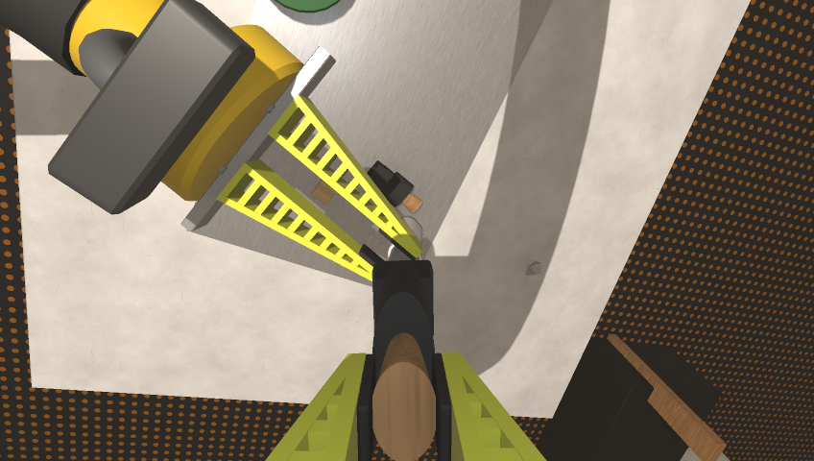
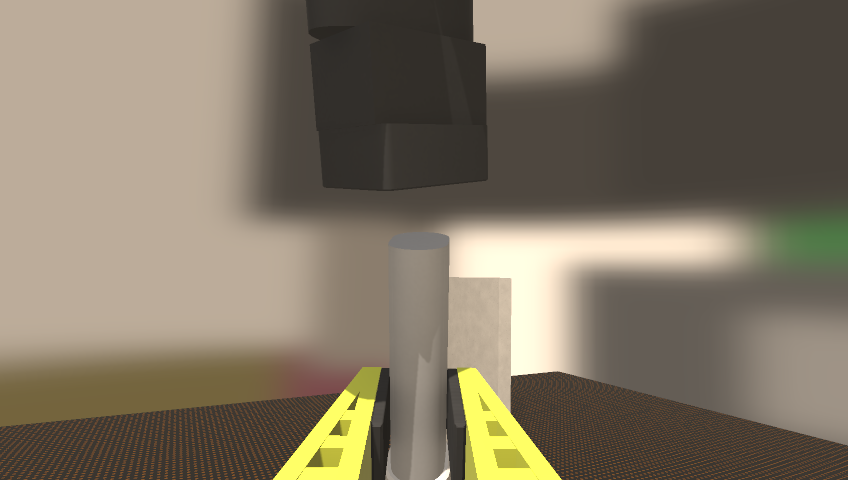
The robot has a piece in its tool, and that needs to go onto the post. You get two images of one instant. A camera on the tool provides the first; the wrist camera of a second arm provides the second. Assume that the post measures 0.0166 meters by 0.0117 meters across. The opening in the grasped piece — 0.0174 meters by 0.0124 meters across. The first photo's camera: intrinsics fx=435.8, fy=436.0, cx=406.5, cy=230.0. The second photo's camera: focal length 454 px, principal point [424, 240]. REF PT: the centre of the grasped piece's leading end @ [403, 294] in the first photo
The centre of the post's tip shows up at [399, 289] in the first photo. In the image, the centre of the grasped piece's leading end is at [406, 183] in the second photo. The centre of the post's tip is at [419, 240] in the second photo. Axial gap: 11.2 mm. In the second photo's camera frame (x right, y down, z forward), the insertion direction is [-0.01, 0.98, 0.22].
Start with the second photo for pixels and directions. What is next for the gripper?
Tilt the piece's tail end 2.4 deg right, pivoting on its leading end. Twist it 40.9 deg counterclockwise, as seen from its tail end. Shift the piece 3 mm right. Then push it straight on.
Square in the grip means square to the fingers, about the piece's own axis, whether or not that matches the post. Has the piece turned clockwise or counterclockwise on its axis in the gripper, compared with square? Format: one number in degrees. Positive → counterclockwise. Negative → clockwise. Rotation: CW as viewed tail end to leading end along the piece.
0.7
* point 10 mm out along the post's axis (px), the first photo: [398, 298]
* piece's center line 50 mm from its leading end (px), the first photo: [403, 355]
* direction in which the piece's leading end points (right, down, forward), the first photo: [-0.01, -0.17, 0.98]
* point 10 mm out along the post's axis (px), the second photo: [419, 190]
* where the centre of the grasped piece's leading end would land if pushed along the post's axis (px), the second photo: [406, 240]
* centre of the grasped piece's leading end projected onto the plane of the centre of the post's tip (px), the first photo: [404, 284]
